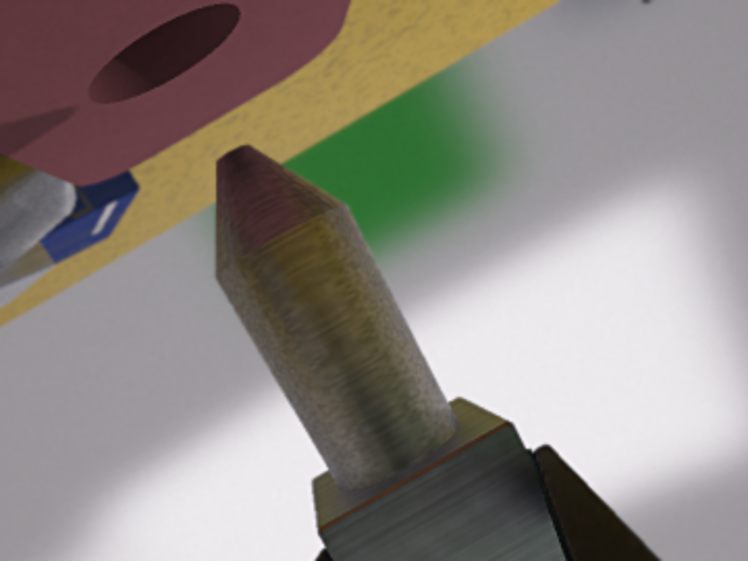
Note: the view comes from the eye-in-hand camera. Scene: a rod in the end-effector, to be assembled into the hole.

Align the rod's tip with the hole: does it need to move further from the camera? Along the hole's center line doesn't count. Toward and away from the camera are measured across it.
no
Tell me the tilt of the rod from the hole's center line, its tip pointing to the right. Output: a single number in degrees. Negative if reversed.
+1
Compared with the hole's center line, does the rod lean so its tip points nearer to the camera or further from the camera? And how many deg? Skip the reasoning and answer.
further, 4°
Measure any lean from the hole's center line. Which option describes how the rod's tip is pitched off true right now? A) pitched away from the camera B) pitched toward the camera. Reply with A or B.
A
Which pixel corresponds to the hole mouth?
(165, 56)
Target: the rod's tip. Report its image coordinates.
(232, 154)
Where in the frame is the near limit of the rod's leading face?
(230, 150)
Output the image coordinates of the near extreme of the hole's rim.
(150, 31)
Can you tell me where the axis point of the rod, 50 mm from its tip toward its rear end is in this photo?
(418, 490)
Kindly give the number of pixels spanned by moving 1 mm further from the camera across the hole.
2.6
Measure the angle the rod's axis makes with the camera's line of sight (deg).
79°
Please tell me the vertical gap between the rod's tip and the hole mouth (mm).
11 mm
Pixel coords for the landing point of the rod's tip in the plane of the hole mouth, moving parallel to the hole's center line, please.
(178, 60)
